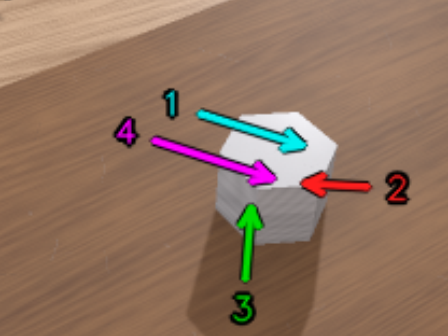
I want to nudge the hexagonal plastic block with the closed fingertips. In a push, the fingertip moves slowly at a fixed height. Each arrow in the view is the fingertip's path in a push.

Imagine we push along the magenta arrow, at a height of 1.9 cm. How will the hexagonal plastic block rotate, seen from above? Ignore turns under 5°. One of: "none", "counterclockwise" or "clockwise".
none
